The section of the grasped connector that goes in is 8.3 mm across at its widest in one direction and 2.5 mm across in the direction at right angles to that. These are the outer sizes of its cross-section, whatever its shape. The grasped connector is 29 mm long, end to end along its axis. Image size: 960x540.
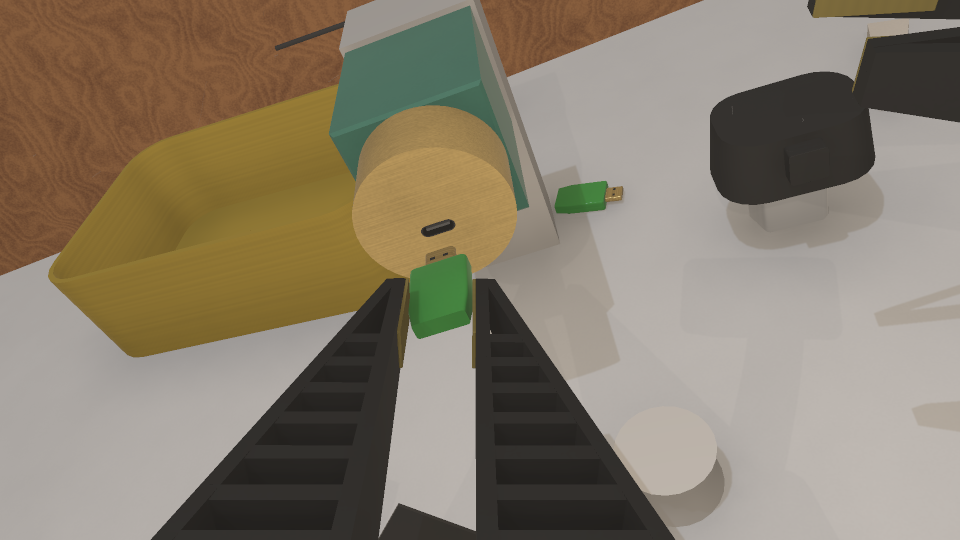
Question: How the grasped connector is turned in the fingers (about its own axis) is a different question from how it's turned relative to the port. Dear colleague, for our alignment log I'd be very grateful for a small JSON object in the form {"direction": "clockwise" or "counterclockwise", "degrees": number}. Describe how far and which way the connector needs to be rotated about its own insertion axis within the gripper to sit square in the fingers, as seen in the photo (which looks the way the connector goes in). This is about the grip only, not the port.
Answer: {"direction": "clockwise", "degrees": 20.2}
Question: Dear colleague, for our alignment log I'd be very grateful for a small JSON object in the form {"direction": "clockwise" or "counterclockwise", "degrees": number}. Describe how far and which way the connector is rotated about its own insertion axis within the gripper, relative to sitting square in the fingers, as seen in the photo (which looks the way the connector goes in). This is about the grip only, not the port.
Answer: {"direction": "counterclockwise", "degrees": 20.2}
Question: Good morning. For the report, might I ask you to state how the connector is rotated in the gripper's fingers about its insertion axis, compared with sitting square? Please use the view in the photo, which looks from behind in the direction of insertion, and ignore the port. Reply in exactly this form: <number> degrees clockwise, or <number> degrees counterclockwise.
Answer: 20.2 degrees counterclockwise
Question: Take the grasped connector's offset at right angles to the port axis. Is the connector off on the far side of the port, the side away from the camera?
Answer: Yes
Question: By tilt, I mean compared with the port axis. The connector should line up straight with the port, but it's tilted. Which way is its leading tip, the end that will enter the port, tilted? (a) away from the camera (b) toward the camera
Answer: a
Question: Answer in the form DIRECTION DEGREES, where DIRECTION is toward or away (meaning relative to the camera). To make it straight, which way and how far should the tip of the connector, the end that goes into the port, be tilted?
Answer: toward 4.5
